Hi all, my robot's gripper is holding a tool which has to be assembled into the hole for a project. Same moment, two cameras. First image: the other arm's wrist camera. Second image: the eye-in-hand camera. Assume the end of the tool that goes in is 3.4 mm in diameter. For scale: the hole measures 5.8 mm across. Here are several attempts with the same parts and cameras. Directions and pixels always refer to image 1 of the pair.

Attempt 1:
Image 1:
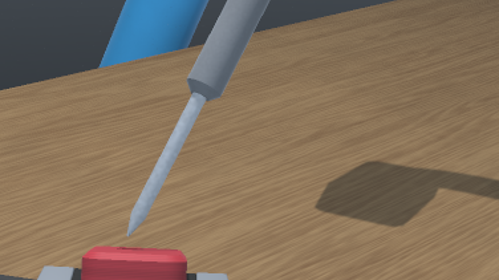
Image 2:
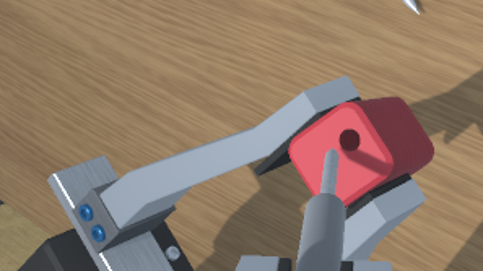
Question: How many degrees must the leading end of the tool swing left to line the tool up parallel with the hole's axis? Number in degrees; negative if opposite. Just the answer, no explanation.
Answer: -25

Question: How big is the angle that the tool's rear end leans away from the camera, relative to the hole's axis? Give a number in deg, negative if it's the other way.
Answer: 6
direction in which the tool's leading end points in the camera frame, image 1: [-0.45, 0.88, -0.15]

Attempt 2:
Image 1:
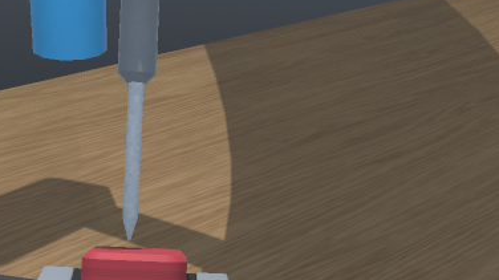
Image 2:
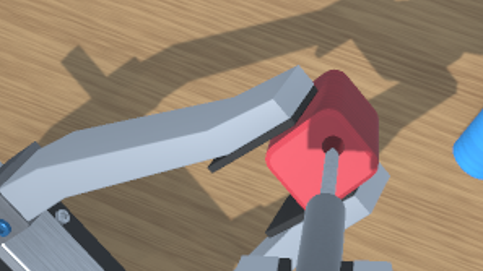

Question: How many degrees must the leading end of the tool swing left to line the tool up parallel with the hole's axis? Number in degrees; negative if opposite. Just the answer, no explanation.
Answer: 0

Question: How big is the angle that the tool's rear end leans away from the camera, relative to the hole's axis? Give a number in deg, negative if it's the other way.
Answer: 0
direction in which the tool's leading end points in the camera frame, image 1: [-0.04, 1.00, -0.03]
